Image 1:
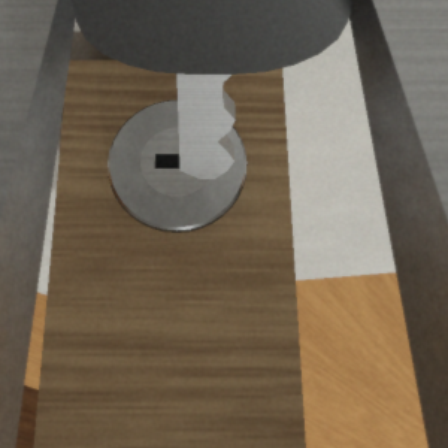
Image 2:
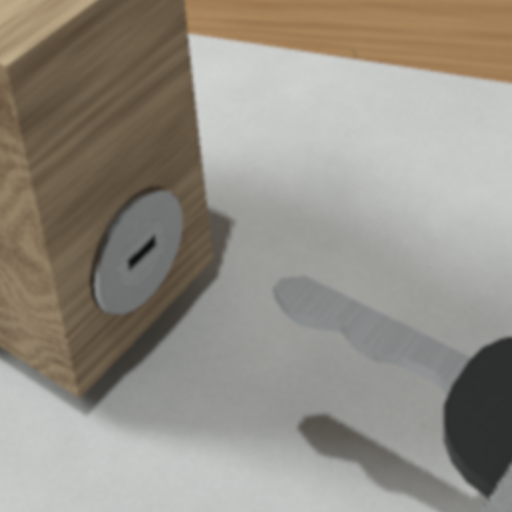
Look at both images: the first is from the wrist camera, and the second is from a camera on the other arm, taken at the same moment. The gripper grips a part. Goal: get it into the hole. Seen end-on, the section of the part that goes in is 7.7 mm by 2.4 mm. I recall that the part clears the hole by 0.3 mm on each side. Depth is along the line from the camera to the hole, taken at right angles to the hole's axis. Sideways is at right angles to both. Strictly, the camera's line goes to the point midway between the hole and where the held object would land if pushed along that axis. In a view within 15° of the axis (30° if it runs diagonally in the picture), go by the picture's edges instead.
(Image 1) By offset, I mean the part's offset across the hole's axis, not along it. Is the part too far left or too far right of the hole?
right
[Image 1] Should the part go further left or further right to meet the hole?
left
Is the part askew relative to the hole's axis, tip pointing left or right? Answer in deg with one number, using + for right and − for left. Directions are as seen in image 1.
0.0
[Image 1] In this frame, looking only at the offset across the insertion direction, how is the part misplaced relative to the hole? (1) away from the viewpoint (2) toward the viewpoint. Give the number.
2
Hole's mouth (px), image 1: (177, 161)
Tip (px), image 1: (207, 170)
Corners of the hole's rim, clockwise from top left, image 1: (155, 153), (199, 153), (199, 168), (154, 168)
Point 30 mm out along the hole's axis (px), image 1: (174, 86)
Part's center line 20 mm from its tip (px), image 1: (209, 108)
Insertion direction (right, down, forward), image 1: [0.00, 0.56, 0.83]
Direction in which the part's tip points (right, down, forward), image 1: [0.00, 0.56, 0.83]
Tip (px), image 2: (277, 287)
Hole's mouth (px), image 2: (142, 252)
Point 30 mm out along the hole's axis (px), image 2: (271, 321)
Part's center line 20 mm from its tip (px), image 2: (386, 343)
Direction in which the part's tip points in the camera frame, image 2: [-0.77, -0.27, 0.58]
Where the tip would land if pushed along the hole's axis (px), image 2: (114, 204)
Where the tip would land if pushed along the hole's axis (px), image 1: (204, 249)
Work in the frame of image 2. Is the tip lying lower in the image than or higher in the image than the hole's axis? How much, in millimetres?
5.5 mm higher
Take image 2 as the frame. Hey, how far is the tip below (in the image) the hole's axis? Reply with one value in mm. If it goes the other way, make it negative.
-5.5
